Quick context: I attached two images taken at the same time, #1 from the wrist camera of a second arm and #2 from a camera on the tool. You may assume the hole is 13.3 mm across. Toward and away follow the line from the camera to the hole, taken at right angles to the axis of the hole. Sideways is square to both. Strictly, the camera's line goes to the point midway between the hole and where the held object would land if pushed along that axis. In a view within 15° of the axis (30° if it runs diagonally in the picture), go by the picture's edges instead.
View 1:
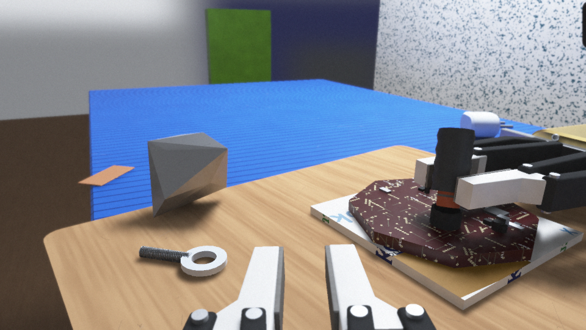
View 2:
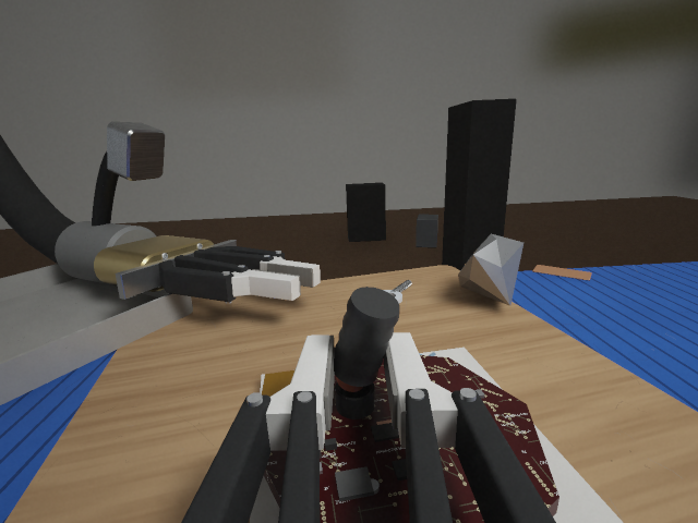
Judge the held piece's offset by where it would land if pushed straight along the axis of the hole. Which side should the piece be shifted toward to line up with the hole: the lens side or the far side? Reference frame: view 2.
the lens side

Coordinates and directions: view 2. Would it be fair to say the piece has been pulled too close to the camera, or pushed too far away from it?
pushed

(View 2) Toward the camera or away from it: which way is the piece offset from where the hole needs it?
Away

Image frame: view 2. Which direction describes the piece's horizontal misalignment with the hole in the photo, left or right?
Left

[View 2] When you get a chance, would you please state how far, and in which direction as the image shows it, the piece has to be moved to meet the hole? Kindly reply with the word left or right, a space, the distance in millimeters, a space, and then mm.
right 1.7 mm

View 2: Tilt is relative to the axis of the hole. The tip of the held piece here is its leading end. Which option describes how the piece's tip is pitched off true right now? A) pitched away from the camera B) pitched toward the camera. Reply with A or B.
A

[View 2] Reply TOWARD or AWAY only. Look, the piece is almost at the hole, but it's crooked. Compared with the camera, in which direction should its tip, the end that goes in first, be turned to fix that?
TOWARD

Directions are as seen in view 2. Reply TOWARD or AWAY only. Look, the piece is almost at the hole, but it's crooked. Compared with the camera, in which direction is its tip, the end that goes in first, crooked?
AWAY

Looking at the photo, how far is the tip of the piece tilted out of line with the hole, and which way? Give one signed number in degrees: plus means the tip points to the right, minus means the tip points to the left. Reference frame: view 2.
-14°

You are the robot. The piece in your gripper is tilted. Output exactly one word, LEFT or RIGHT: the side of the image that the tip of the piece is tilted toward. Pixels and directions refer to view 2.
LEFT

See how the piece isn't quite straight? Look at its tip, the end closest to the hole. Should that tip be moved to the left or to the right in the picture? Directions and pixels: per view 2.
Right
